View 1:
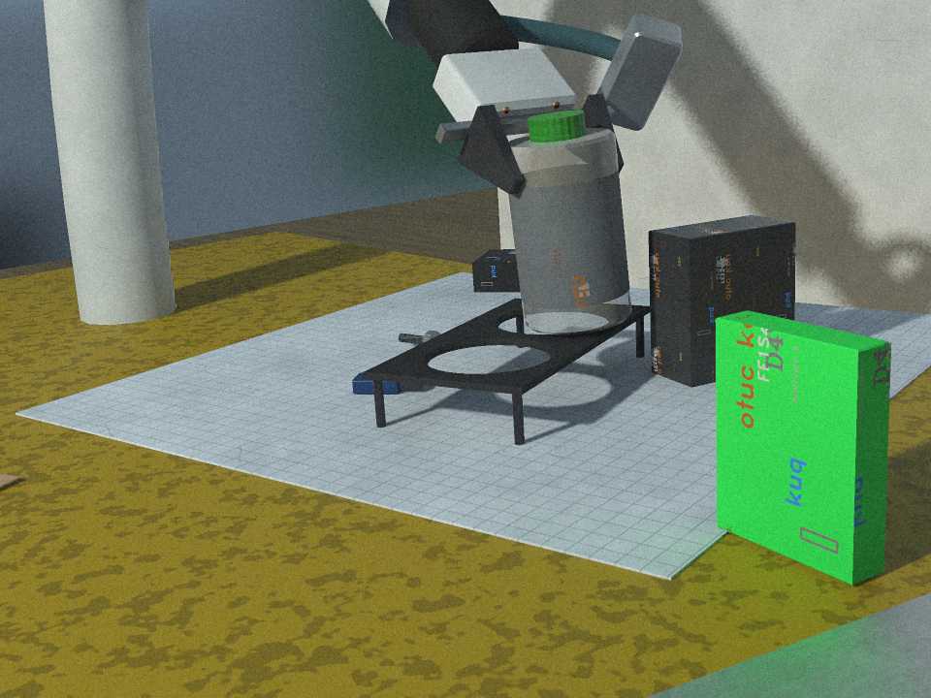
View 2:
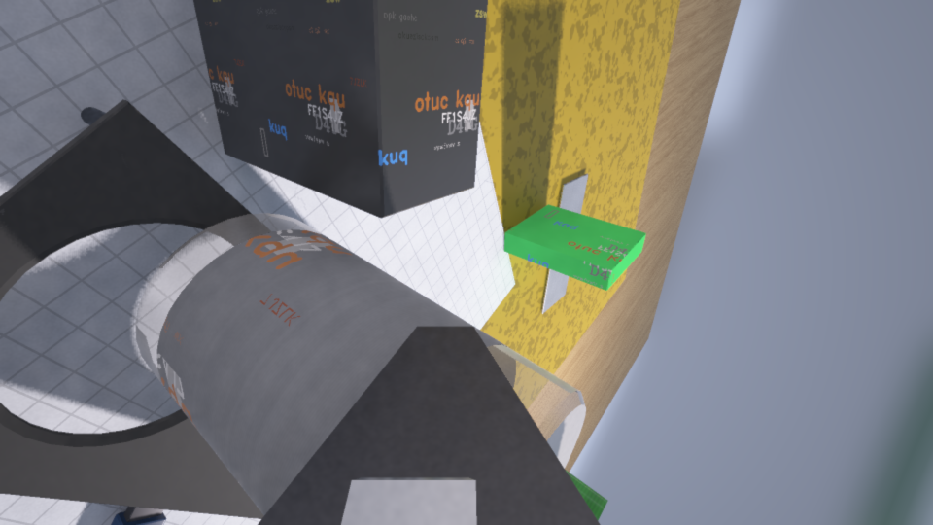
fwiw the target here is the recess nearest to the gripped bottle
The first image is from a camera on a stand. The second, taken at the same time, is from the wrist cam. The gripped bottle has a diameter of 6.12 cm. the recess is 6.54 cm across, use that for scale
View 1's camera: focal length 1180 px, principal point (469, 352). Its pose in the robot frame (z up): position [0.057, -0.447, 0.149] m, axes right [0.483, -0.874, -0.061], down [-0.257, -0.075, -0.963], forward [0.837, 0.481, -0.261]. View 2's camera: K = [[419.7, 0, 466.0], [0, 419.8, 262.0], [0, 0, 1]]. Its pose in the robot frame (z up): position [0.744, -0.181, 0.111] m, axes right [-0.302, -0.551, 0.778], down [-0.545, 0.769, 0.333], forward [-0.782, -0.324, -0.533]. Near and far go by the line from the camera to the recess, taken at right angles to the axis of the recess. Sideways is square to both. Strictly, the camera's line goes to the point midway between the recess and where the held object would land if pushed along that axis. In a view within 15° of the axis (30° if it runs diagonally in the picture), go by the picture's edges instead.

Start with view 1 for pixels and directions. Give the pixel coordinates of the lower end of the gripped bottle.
(578, 319)
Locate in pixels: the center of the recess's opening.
(553, 319)
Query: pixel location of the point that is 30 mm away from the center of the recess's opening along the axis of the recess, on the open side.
(551, 269)
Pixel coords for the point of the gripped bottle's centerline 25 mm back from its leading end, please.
(573, 276)
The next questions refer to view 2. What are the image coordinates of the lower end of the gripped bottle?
(248, 301)
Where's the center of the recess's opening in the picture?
(154, 334)
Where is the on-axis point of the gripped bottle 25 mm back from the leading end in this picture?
(292, 339)
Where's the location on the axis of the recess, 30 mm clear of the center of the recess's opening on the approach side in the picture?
(201, 385)
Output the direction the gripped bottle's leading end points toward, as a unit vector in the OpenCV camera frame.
[-0.78, -0.40, 0.49]
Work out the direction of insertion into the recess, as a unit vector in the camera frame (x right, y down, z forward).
[-0.78, -0.33, 0.53]
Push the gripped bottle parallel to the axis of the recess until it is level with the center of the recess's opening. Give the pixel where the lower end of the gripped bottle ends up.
(241, 295)
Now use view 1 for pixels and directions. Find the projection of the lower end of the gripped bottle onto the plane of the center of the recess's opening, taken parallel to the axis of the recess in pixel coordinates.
(578, 326)
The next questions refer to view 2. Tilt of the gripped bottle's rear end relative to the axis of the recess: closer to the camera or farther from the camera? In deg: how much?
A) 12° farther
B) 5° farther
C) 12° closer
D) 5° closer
B
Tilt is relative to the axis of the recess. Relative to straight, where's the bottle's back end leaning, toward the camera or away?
It's leaning away from the camera.
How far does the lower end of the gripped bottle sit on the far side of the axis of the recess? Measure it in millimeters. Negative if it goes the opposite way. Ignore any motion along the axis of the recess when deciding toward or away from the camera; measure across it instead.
8.5
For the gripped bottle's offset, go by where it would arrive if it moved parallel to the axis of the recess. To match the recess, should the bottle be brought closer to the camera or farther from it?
Closer
